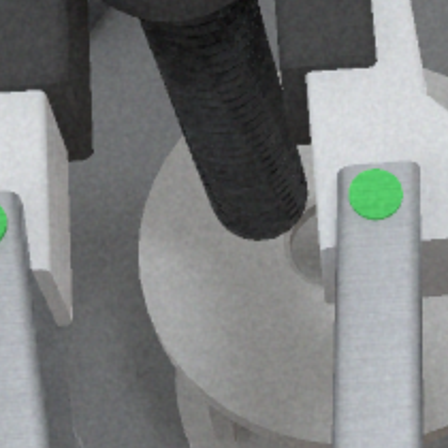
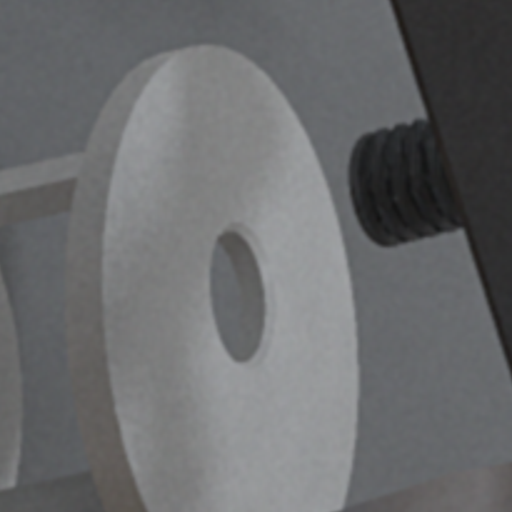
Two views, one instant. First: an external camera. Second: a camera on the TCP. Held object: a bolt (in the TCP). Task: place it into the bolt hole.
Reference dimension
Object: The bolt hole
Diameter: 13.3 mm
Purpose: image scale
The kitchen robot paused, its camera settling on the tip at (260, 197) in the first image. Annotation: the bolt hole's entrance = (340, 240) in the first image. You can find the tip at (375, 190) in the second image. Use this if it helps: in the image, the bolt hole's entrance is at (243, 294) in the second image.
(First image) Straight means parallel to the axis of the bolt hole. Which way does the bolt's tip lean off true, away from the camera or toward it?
Away
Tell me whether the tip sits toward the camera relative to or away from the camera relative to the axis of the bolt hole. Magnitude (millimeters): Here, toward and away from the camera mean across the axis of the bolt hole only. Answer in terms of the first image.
Toward, 2 mm
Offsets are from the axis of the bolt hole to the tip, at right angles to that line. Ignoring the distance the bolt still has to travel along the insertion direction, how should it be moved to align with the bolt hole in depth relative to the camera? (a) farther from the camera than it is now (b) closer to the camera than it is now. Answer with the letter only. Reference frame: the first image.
a
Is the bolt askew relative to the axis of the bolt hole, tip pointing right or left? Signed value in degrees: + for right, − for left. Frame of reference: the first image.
+4
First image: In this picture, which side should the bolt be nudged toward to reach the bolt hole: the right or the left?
It should be nudged toward the right.
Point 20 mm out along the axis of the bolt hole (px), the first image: (334, 164)
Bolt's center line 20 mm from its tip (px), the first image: (236, 125)
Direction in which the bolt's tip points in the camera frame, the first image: [0.02, 0.31, 0.95]
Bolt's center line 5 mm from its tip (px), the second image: (421, 178)
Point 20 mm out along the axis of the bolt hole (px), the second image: (428, 253)
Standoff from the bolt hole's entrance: 18 mm
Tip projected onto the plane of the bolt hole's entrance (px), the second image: (206, 228)
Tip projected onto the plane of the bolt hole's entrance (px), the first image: (270, 263)
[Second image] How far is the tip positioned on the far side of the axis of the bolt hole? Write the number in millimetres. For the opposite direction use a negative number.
-6
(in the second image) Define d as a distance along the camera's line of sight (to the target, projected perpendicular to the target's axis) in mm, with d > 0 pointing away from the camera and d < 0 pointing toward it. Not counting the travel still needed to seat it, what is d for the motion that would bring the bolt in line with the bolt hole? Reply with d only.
6
